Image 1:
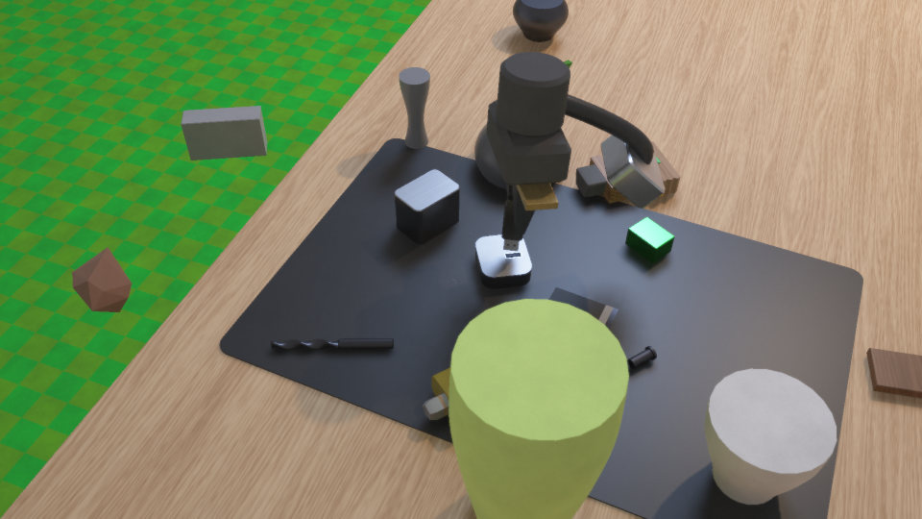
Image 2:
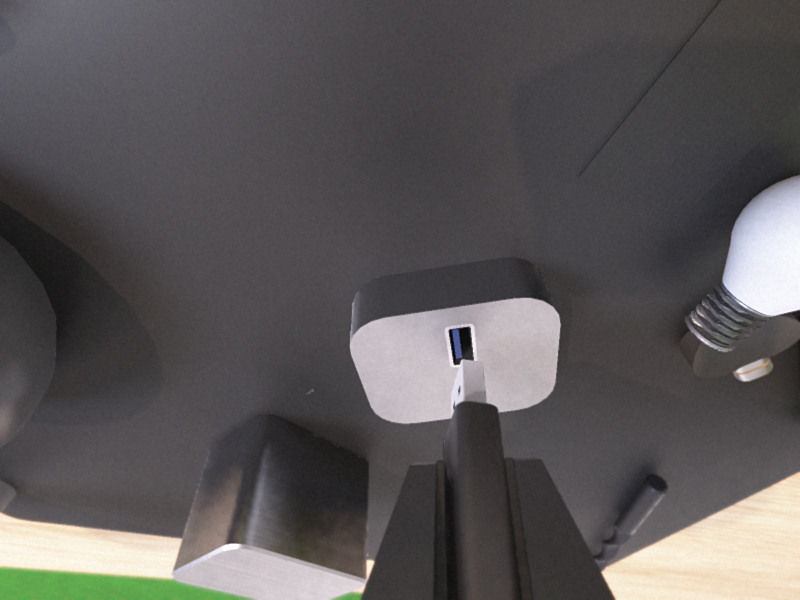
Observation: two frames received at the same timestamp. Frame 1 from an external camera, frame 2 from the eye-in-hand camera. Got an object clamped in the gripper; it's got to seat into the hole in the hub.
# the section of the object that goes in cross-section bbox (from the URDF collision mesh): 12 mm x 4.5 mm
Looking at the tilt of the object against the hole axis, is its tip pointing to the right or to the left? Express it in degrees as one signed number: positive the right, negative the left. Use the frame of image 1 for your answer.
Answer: -2
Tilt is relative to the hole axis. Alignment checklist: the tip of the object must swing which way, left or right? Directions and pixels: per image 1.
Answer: right
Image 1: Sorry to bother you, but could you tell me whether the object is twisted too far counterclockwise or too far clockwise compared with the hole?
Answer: Clockwise
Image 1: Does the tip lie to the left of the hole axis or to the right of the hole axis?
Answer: Left
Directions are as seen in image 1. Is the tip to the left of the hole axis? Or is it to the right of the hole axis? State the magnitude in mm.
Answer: 2.3 mm left
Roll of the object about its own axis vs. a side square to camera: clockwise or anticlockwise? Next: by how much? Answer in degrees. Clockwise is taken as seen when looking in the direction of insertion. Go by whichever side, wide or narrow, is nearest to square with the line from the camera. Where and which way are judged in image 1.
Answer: 0°
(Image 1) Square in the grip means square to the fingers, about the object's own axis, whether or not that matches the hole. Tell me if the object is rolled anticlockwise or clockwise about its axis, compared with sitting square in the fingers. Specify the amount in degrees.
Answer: 17° clockwise
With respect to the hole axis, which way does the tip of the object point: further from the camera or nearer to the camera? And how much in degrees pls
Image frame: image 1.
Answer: 5° nearer
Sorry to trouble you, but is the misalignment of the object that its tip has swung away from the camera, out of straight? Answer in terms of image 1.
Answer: No
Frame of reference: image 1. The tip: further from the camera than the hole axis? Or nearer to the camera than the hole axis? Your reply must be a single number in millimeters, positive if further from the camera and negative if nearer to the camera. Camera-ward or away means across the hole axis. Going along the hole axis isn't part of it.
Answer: -0.5
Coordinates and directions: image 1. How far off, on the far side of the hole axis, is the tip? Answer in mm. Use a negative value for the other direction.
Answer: -0.5
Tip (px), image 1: [510, 249]
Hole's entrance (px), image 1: [513, 255]
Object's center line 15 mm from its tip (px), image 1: [512, 234]
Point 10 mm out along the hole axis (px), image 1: [513, 246]
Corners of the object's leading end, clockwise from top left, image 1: [503, 246], [518, 248], [518, 251], [503, 249]
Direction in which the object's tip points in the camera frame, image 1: [-0.05, 0.76, 0.64]
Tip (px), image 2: [466, 378]
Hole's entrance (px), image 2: [461, 346]
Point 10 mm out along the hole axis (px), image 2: [468, 382]
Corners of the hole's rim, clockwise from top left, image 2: [448, 329], [470, 325], [474, 362], [453, 365]
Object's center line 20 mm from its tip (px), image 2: [471, 464]
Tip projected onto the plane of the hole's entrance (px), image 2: [461, 353]
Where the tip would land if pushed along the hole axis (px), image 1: [510, 255]
